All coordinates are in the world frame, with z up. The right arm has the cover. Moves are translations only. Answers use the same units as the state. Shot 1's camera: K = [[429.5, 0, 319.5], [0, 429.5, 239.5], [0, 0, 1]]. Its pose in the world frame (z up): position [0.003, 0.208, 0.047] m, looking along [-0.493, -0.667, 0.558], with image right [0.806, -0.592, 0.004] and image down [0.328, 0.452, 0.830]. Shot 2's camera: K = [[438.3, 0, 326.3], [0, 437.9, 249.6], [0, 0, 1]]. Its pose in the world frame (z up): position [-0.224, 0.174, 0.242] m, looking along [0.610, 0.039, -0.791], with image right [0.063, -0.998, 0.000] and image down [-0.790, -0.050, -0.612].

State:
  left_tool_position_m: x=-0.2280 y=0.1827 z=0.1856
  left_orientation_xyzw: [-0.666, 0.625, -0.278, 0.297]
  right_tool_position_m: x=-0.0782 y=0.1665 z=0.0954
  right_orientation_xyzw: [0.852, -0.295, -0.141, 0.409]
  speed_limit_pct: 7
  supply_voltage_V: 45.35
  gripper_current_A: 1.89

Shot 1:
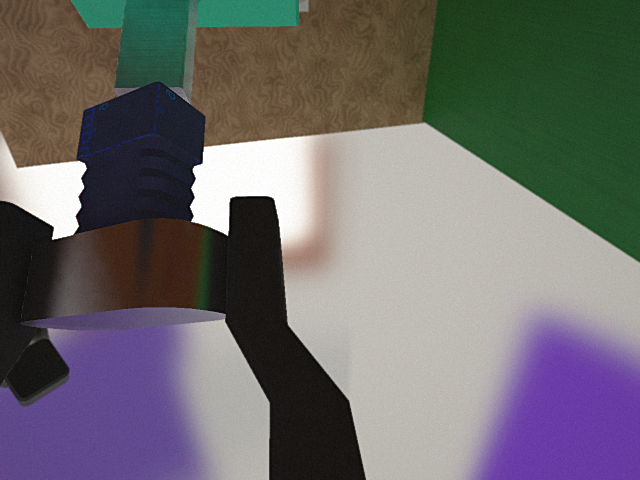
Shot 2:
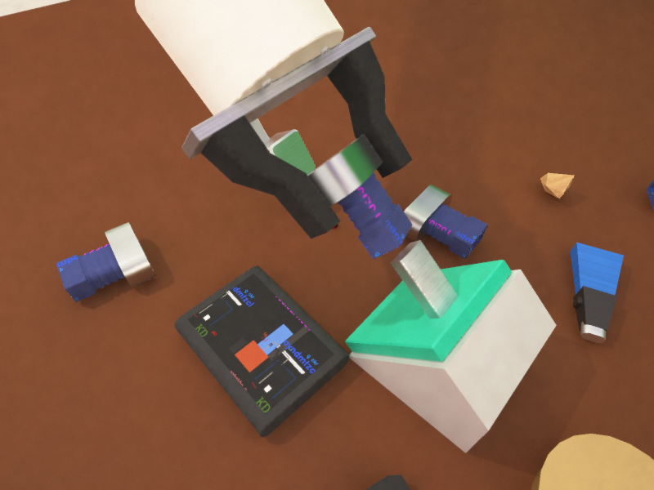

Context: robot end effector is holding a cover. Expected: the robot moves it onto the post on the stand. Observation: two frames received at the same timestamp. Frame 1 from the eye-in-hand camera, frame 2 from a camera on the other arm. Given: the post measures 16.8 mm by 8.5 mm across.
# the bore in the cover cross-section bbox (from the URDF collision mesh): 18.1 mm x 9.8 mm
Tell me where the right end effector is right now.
x=-0.0782 y=0.1665 z=0.0954
